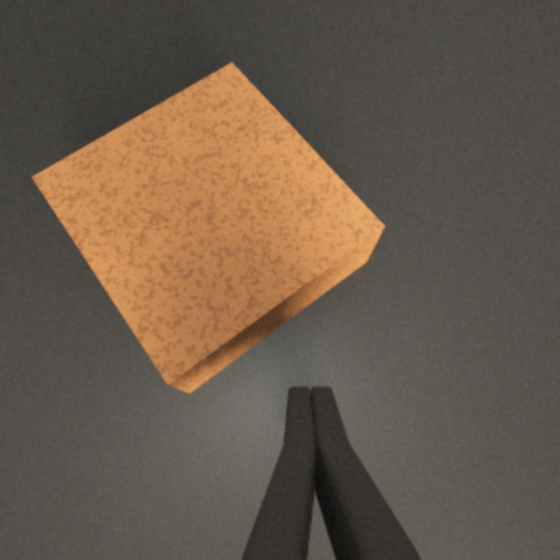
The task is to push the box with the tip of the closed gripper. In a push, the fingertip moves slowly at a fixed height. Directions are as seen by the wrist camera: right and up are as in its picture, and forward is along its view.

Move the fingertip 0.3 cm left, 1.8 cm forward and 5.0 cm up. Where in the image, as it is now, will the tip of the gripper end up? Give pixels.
(298, 267)

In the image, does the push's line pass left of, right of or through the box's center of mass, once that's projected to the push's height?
Right of it

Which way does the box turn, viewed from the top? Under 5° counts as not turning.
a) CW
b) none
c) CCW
c
